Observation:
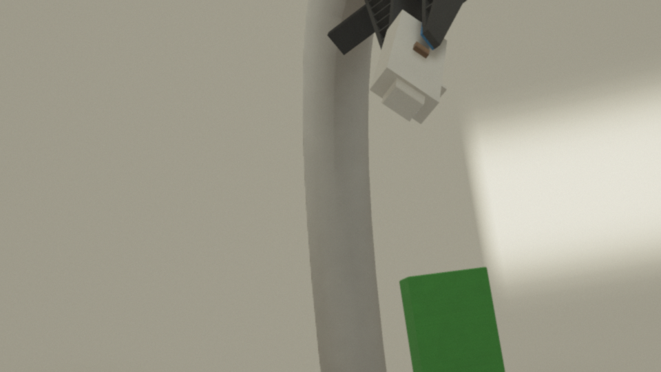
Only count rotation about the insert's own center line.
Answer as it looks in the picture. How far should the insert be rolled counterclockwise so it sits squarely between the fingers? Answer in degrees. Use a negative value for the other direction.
-17
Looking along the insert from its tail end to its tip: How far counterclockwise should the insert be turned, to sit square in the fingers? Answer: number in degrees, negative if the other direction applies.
17
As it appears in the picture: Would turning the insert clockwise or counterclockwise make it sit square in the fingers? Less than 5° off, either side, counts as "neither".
Clockwise
